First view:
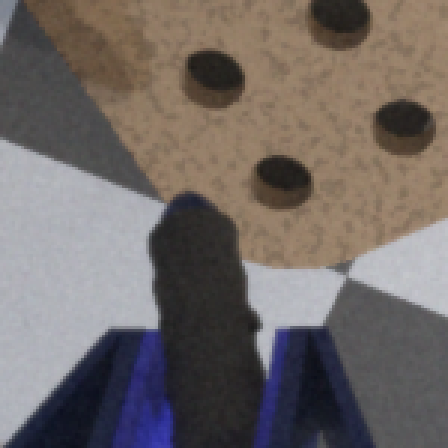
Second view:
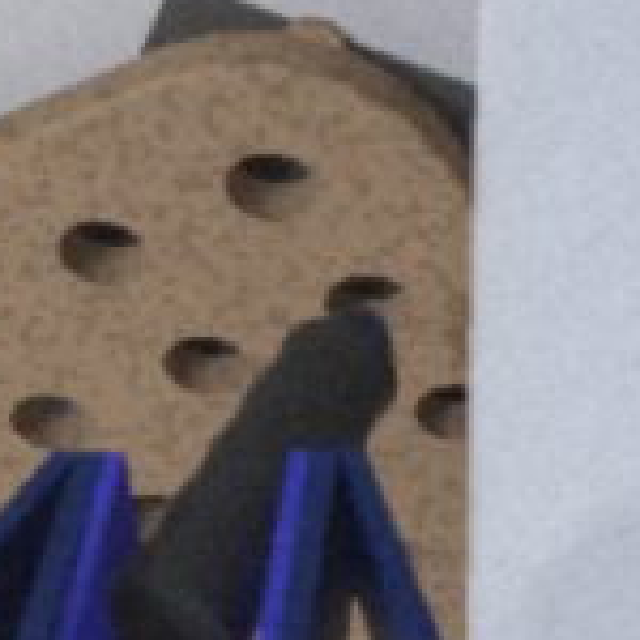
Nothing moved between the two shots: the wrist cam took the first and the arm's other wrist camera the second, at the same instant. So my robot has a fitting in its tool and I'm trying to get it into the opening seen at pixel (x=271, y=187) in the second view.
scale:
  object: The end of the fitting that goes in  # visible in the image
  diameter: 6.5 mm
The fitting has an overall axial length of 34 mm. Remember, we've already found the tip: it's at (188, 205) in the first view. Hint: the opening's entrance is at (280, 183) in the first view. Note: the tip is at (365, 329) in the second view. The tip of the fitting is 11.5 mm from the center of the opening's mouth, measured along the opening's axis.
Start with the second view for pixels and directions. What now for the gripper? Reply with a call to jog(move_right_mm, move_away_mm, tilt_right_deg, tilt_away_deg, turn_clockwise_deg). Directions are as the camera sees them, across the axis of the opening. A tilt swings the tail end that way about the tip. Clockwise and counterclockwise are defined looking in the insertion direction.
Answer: jog(-8.7, -2.5, 17, 8, 0)
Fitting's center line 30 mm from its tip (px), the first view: (222, 423)
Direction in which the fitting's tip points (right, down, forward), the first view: [-0.27, -0.60, 0.75]
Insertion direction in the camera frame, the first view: [-0.01, -0.45, 0.89]
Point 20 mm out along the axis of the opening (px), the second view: (238, 376)
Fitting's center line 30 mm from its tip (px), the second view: (197, 589)
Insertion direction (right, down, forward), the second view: [-0.01, -0.65, 0.76]
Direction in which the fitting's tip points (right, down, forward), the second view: [0.25, -0.47, 0.85]
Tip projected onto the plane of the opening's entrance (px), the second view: (377, 224)
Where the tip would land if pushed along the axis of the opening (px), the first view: (207, 152)
